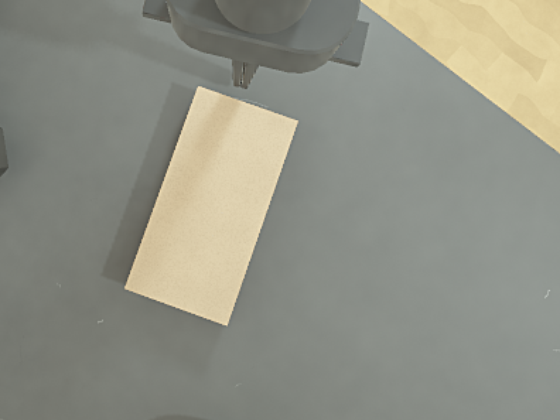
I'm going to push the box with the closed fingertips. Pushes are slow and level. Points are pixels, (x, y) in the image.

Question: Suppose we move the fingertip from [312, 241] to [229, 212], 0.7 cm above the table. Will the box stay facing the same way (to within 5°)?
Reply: Yes
